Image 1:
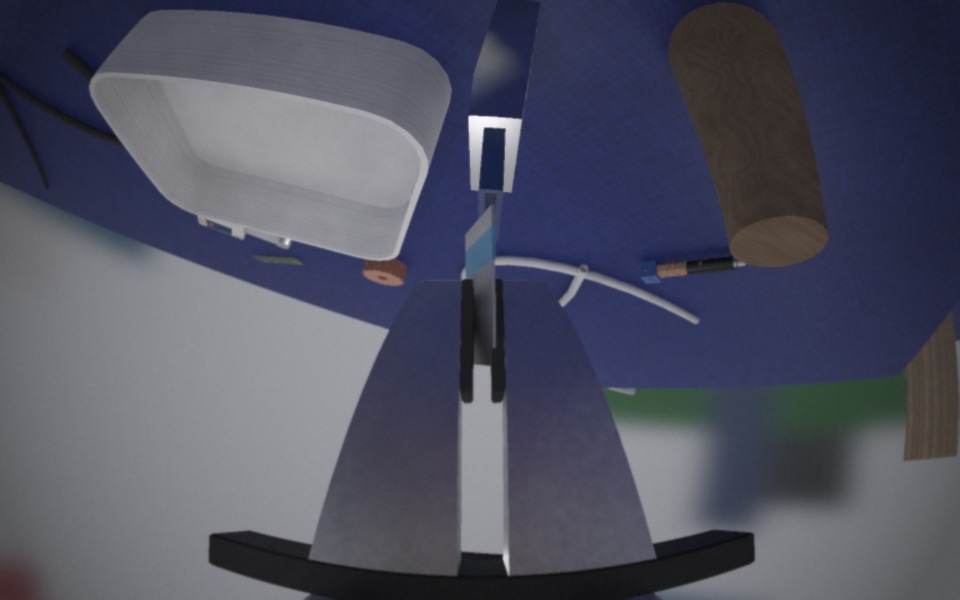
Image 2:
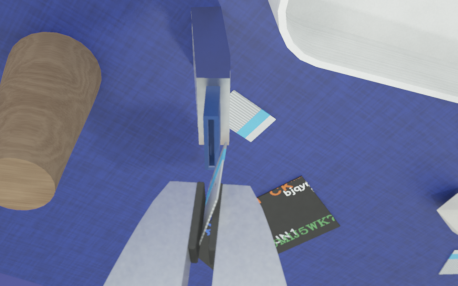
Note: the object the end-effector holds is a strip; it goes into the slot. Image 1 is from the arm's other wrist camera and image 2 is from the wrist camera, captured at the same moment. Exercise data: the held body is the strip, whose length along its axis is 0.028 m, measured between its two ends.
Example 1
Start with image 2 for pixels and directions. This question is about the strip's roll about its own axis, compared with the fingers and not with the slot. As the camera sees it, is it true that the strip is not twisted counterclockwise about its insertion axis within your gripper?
Yes
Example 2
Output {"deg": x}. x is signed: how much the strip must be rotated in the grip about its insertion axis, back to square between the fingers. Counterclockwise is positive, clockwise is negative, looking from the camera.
{"deg": 16}
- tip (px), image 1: (478, 221)
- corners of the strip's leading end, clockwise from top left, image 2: (225, 141), (227, 142), (210, 186), (208, 186)
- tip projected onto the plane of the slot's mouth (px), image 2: (218, 156)
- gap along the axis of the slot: 3.7 mm
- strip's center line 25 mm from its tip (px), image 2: (208, 216)
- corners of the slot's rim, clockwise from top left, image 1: (486, 193), (495, 194), (491, 237), (484, 237)
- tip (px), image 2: (217, 164)
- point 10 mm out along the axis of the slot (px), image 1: (486, 261)
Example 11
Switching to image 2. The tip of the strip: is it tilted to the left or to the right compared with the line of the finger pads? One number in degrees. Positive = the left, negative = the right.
0
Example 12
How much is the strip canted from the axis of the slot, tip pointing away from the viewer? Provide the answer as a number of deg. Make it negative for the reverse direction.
9
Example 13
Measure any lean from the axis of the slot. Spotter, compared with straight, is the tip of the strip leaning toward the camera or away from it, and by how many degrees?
Away from the camera, 9°
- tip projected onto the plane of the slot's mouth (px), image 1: (479, 205)
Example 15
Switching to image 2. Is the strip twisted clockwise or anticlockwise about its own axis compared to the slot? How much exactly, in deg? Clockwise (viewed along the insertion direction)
clockwise, 16°
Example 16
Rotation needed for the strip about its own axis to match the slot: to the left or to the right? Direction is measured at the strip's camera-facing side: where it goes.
left
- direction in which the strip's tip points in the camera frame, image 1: [0.00, -0.99, 0.14]
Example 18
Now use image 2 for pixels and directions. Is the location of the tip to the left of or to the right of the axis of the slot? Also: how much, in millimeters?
right, 2.3 mm
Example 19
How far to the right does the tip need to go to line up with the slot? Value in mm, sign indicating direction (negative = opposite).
-2.3
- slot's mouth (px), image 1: (489, 218)
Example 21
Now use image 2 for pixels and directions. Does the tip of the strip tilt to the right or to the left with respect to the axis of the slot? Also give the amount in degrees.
right, 4°
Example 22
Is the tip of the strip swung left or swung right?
It's swung right.
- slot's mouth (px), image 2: (211, 144)
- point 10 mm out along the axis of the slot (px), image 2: (209, 166)
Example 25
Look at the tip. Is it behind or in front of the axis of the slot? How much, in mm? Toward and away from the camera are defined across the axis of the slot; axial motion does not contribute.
behind, 5.1 mm
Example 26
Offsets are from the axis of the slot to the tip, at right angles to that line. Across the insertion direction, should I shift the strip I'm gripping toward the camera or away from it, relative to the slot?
I should shift it toward the camera.
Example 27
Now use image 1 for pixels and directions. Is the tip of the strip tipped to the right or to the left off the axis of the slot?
left
